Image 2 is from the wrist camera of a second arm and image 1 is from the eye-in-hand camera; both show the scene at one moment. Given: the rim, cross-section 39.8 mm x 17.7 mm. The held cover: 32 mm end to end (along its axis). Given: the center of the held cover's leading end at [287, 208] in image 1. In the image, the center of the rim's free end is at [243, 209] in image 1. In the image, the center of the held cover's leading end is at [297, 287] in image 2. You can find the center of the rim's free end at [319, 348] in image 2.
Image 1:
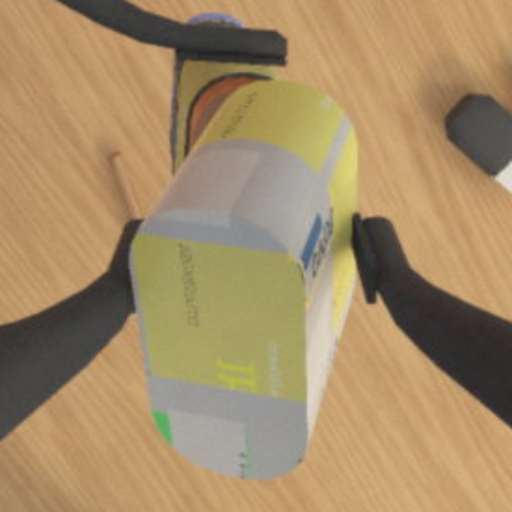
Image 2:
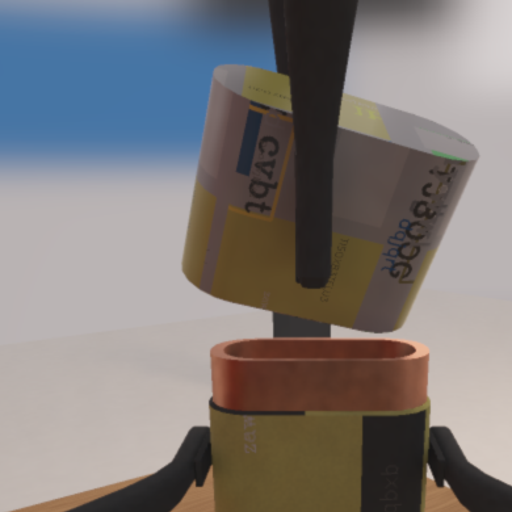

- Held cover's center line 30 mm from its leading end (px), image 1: [227, 344]
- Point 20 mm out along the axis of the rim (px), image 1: [257, 258]
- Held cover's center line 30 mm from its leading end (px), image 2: [346, 125]
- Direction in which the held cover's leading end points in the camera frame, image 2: [-0.28, 0.75, 0.61]
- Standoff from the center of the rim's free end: 10.3 mm
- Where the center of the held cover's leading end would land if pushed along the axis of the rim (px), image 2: [297, 342]
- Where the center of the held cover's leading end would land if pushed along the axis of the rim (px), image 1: [278, 186]
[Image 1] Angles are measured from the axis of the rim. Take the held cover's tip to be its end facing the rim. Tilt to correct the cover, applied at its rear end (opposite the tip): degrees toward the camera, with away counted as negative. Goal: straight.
8°
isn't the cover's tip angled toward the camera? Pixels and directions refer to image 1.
yes
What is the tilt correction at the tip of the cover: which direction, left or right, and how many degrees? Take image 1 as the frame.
Left, 26°
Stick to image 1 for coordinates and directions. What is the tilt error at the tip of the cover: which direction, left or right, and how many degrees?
Right, 26°
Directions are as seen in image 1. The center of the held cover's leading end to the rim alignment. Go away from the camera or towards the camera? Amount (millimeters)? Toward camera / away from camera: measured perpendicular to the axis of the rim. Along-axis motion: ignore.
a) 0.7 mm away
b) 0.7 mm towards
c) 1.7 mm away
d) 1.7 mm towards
c
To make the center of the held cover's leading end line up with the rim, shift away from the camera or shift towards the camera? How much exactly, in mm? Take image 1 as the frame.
Away, 1.7 mm
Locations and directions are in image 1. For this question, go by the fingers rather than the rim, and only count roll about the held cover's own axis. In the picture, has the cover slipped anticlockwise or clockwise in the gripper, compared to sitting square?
anticlockwise
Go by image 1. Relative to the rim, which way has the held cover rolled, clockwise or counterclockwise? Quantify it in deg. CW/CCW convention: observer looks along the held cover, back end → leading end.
Counterclockwise, 6°
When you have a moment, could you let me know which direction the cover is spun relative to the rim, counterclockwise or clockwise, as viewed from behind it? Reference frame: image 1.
Counterclockwise
